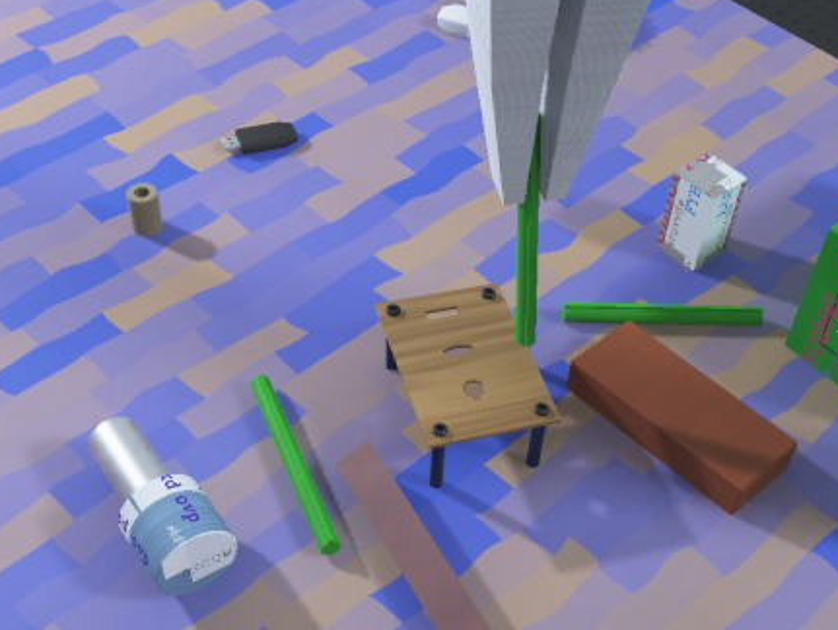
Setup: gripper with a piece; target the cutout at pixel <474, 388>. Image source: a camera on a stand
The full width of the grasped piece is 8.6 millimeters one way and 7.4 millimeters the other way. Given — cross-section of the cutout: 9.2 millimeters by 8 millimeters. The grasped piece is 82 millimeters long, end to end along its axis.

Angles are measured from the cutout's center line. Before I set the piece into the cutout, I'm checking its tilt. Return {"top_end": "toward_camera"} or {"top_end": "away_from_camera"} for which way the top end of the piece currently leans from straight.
{"top_end": "away_from_camera"}
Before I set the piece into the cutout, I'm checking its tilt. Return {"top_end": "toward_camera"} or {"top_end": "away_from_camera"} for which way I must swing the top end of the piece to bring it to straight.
{"top_end": "toward_camera"}
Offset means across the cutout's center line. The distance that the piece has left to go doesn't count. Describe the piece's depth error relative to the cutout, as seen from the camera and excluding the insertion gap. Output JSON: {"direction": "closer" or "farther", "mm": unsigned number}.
{"direction": "farther", "mm": 20.8}
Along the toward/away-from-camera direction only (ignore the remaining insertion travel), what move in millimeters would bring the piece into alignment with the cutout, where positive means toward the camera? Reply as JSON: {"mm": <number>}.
{"mm": 20.8}
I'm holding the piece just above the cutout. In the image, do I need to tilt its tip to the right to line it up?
No
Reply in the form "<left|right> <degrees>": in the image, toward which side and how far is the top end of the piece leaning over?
left 6
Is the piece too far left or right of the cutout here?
right
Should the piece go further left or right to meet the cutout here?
left
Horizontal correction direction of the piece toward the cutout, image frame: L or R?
L
